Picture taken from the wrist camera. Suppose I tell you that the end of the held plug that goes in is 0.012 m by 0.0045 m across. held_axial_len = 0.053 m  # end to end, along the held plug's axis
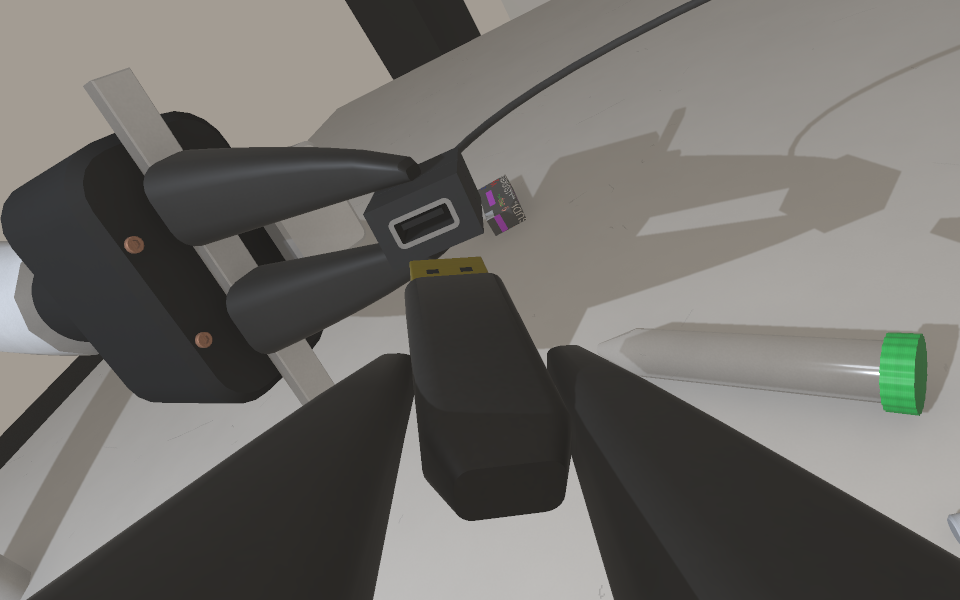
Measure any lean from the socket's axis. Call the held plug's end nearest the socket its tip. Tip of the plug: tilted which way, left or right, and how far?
7° to the left
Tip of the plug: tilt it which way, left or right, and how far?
7° to the right
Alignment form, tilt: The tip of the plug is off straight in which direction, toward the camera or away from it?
The tip is off straight by 2° away from the camera.
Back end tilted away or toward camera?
toward
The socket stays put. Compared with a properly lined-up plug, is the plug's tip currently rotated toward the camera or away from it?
The tip is rotated 2° away from the camera.
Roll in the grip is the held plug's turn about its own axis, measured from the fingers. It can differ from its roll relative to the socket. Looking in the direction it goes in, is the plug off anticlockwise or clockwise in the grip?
clockwise
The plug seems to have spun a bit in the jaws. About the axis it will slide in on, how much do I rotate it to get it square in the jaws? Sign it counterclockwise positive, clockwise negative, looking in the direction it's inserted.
2°
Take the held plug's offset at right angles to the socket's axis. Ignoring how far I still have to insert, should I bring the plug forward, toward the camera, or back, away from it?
I should bring it back.
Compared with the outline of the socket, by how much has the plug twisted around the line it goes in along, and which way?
Clockwise, 23°.
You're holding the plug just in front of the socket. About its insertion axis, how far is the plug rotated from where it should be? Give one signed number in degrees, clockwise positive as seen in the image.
+23°
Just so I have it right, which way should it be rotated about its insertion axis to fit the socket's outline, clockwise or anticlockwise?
Anticlockwise
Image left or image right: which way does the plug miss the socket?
Image right
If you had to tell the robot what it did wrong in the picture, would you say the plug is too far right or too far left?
I'd say it's too far right.
